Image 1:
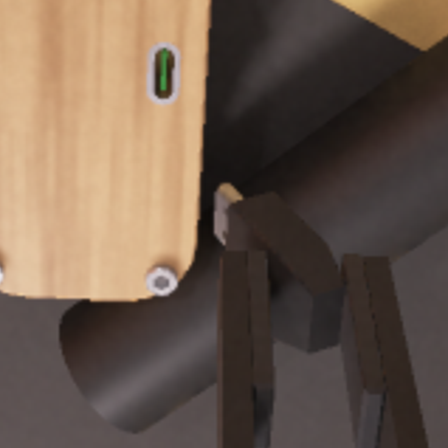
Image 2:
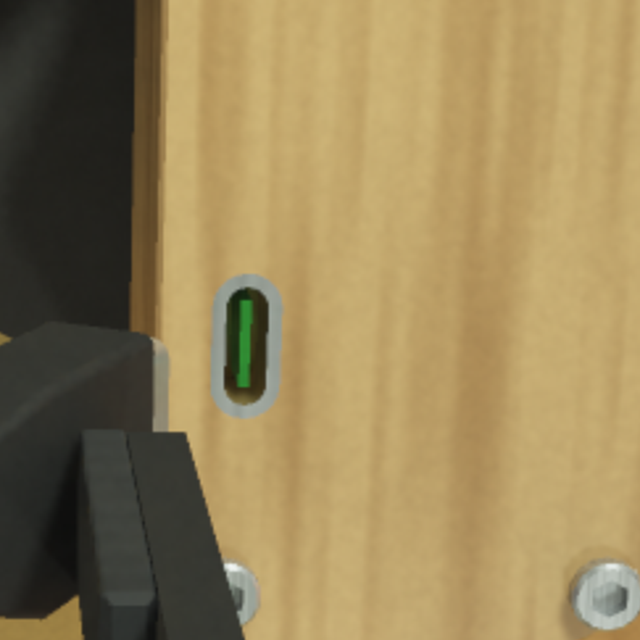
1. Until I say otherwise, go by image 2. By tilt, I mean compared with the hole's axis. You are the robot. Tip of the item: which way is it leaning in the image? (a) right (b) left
a
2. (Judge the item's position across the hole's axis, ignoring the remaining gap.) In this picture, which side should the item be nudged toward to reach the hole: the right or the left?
It should be nudged toward the right.
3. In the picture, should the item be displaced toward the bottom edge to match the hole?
Yes
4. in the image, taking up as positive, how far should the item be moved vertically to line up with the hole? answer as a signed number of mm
-4.3 mm
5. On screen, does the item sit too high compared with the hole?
Yes
